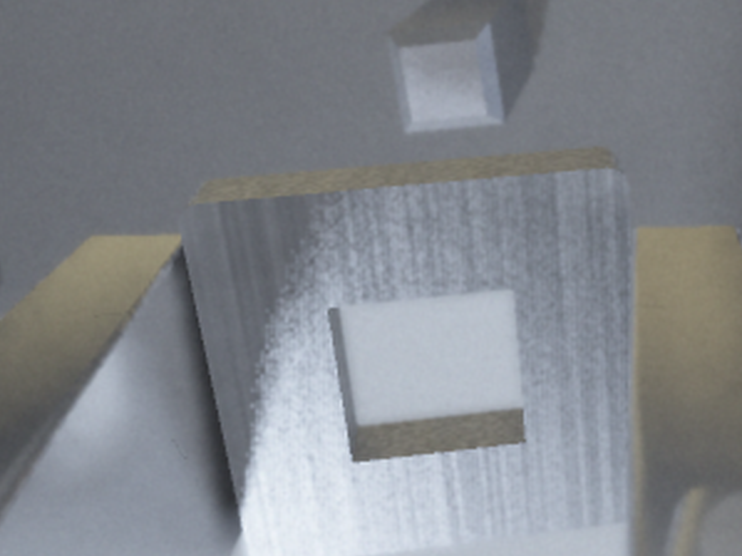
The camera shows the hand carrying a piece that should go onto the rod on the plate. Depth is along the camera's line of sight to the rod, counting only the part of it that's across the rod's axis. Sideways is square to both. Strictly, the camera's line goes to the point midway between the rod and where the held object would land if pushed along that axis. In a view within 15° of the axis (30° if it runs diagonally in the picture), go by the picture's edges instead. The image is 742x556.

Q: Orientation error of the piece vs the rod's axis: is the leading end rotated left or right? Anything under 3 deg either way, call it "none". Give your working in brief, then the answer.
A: Leading end at (432, 344)
10 mm back along its center line: (427, 431)
If it were straight, that would be at (394, 428)
The difference has a component of 29.5 px right
At about 17.54 px/mm, that's 29.5 / 17.54 = 1.7 mm
Its tail end leans asin(1.7 / 10) = 10° that way, so its leading end points left
=> left

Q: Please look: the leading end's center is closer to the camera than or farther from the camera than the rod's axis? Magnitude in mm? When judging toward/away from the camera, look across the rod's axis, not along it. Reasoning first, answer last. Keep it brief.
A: Leading end at (432, 344), rod at (443, 81)
Gap along the axis ≈ 24.7 mm
Pushed straight on, it lands at (492, 211)
Its miss has a component of 86.0 px farther from the camera
Scale that way ≈ 10.82 px/mm
Offset = 86.0 / 10.82 = 7.9 mm
=> 7.9 mm farther

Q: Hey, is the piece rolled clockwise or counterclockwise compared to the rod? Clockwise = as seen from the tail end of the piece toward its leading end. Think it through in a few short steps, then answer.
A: Across its leading end, its midline runs from (230, 365) to (625, 324)
Matched to the rod, that would run from (233, 377) to (624, 312)
So it's rolled about 4° clockwise
=> clockwise
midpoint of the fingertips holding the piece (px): (430, 371)
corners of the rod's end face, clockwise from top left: (399, 48), (474, 40), (486, 114), (412, 121)
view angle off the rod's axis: 18 deg
